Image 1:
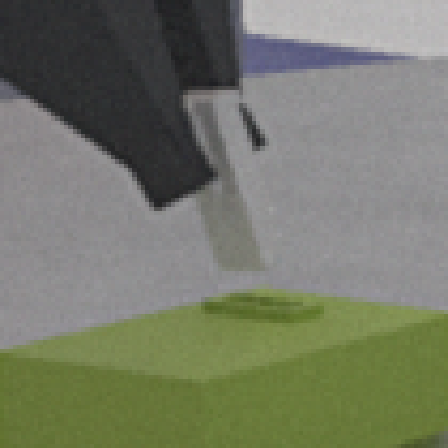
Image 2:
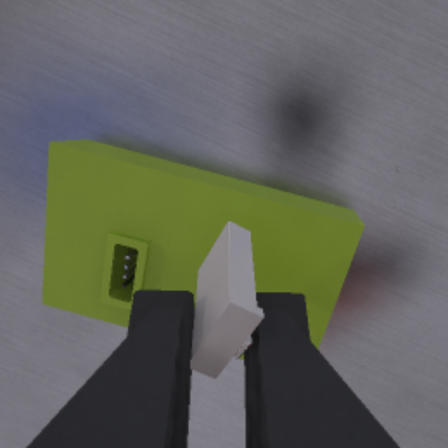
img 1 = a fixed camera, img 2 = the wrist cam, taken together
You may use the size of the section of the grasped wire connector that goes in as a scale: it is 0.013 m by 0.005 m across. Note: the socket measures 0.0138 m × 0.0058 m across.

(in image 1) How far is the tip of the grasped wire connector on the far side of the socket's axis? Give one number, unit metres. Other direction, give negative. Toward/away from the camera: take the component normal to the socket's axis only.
-0.0274

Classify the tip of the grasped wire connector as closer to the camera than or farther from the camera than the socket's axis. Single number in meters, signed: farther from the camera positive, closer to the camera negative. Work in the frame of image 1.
-0.0274

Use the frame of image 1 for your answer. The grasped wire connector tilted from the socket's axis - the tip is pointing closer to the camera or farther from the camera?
farther

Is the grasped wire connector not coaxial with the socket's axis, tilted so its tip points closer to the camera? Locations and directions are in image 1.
no

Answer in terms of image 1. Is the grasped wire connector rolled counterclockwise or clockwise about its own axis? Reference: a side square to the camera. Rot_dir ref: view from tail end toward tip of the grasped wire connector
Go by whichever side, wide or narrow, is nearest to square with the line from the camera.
counterclockwise

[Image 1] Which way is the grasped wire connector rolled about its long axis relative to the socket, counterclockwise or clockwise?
clockwise

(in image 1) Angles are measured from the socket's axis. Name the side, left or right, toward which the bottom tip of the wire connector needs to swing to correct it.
left

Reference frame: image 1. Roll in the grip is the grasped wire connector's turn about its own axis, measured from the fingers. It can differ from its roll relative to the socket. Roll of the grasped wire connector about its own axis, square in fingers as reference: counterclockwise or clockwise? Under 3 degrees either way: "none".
clockwise
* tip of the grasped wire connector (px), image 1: [253, 263]
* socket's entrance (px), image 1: [263, 301]
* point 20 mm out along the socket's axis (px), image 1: [261, 183]
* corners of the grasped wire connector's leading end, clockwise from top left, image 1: [217, 269], [241, 258], [290, 258], [265, 269]
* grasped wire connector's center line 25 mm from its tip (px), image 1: [204, 115]
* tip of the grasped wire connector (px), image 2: [223, 252]
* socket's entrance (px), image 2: [123, 273]
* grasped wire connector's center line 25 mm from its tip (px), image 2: [222, 331]
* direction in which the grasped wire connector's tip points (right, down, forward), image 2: [0.00, -0.65, 0.76]
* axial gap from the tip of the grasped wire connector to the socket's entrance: 0.0112 m
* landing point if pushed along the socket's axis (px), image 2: [230, 239]
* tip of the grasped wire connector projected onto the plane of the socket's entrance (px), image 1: [254, 332]
